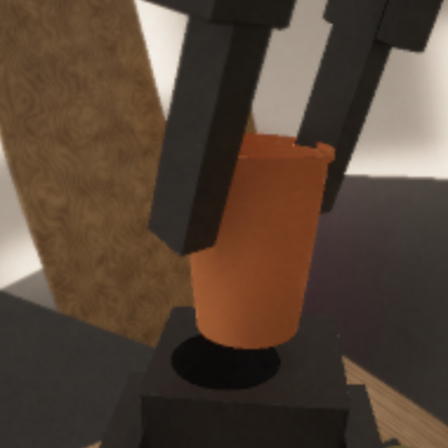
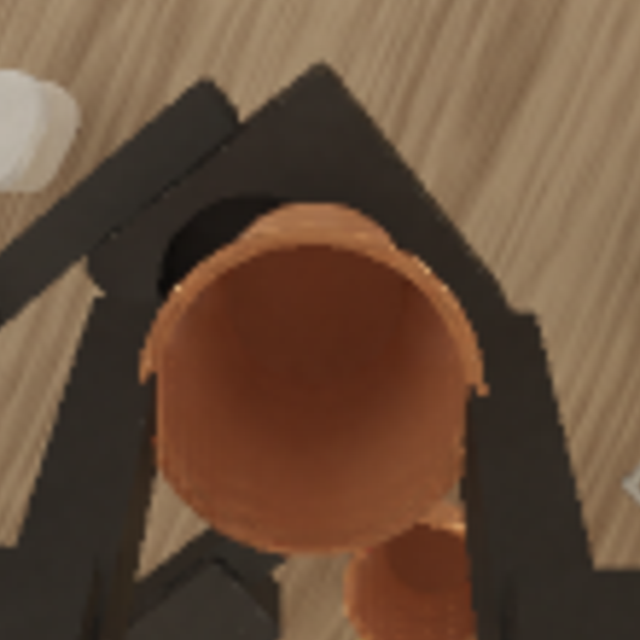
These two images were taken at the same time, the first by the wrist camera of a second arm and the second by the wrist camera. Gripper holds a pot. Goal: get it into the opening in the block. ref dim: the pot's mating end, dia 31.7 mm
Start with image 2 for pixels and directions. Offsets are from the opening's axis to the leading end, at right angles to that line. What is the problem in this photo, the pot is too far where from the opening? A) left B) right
B
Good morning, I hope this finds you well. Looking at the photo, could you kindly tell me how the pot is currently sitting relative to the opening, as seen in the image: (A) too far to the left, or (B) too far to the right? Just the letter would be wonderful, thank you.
B
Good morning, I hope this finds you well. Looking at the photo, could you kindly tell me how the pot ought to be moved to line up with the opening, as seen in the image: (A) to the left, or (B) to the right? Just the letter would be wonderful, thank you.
A
